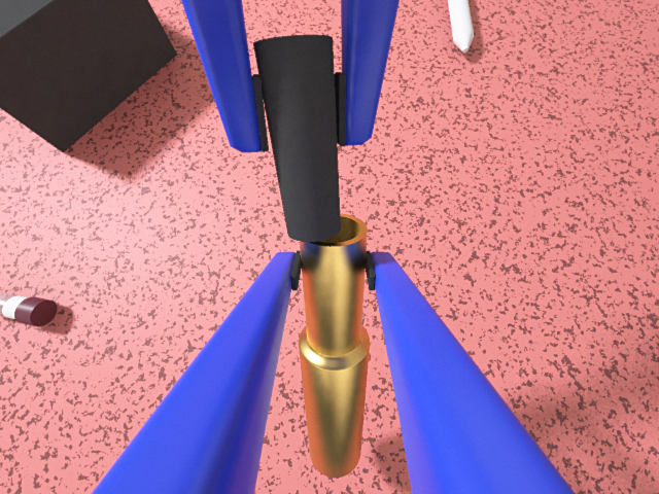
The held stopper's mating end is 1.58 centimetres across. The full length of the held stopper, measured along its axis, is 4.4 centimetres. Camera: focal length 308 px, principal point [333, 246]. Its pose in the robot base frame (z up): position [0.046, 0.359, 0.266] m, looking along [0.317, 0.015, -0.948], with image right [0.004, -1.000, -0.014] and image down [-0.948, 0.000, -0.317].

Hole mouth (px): [332, 228]
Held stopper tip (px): [314, 229]
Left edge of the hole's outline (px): [305, 229]
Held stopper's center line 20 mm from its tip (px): [306, 156]
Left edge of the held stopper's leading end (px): [287, 232]
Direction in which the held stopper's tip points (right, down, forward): [0.07, 0.88, 0.47]
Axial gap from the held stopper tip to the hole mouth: 2.4 mm
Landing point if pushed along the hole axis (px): [314, 237]
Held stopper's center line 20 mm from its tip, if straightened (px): [310, 157]
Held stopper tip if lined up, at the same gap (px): [332, 221]
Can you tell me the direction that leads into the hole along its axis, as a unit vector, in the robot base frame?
[-0.63, 0.00, -0.78]
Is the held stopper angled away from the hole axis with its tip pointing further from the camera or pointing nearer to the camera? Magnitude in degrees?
4.8° nearer
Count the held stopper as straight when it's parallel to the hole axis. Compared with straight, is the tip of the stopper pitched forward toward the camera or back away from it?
The tip is pitched forward toward the camera.
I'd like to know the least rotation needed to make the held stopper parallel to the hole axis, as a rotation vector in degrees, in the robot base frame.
[3, -5, -2]
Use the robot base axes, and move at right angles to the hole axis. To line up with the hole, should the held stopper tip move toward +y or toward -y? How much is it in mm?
5.1 mm -y
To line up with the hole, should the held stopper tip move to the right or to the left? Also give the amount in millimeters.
5.4 mm right
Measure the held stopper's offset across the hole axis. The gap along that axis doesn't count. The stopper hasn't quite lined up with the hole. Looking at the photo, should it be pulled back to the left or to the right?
It should be pulled back to the right.
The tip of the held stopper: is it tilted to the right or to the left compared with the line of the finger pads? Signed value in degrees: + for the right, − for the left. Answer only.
2.5
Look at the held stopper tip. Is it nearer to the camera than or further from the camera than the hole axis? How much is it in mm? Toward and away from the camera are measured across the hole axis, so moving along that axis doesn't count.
4.8 mm nearer
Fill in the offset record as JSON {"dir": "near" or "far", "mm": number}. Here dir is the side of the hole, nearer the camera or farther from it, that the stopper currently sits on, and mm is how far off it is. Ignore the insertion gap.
{"dir": "near", "mm": 4.8}
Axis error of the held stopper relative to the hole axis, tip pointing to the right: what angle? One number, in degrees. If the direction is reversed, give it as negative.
3.5
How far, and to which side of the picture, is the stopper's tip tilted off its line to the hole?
3.5° to the right
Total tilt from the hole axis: 5.9°
